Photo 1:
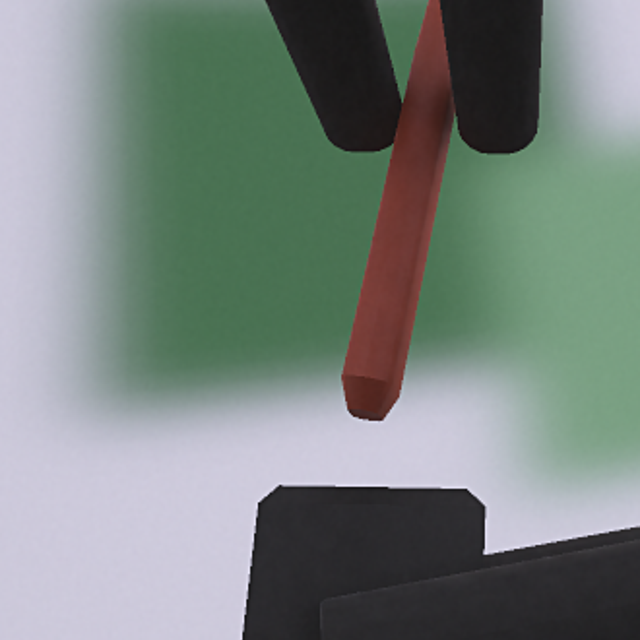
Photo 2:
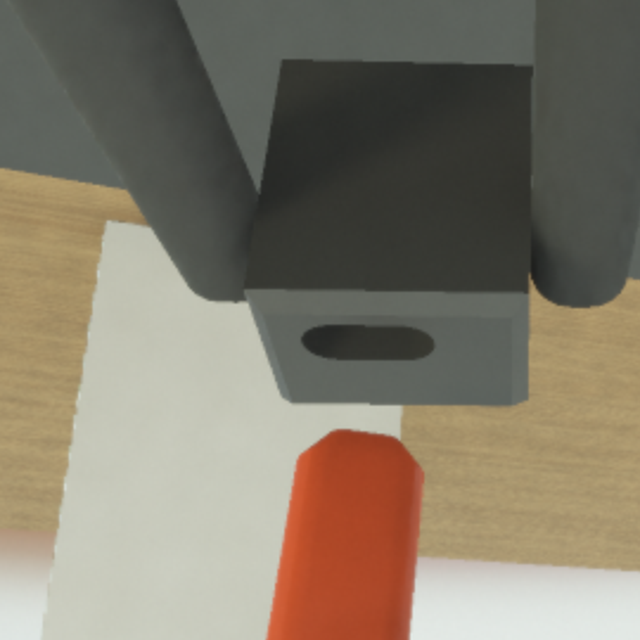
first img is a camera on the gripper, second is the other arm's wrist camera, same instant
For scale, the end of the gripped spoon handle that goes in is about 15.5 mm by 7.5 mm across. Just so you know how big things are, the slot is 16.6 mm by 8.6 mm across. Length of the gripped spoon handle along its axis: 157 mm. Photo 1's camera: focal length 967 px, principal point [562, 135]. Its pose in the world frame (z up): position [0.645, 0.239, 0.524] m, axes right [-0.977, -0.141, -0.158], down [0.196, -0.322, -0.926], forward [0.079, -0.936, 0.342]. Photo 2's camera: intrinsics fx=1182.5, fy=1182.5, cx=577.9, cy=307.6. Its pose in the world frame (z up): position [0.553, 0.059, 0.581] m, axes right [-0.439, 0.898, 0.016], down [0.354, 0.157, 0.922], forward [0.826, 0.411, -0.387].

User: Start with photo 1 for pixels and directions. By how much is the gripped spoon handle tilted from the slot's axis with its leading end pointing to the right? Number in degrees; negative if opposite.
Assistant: -7

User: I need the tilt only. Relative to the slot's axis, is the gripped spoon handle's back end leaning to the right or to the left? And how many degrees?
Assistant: 7 deg right

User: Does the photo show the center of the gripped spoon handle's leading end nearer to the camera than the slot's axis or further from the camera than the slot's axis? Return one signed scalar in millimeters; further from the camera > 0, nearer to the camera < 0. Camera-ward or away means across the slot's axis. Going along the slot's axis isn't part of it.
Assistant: -0.3

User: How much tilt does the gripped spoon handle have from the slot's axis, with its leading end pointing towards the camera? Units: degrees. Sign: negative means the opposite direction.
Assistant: 1

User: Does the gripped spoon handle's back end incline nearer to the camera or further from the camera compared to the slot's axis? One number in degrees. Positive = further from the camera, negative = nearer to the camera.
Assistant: 1

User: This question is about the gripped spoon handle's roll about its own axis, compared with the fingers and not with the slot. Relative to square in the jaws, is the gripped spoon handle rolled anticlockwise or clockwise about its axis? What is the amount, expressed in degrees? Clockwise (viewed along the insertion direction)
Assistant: 0 deg

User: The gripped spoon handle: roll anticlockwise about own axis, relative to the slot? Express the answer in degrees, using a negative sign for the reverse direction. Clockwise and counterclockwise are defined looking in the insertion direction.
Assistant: -13
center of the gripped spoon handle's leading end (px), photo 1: [365, 415]
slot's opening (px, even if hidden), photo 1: [399, 495]
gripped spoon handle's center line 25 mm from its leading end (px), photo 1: [399, 252]
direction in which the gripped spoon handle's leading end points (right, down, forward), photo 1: [-0.13, 0.89, -0.43]
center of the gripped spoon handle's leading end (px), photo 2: [364, 441]
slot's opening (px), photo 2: [368, 343]
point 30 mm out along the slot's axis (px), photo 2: [346, 574]
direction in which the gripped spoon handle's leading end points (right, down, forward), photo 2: [-0.01, -0.77, 0.64]
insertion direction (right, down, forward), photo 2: [-0.01, -0.84, 0.54]
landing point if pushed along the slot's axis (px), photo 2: [371, 365]
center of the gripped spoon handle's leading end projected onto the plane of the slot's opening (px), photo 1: [359, 494]
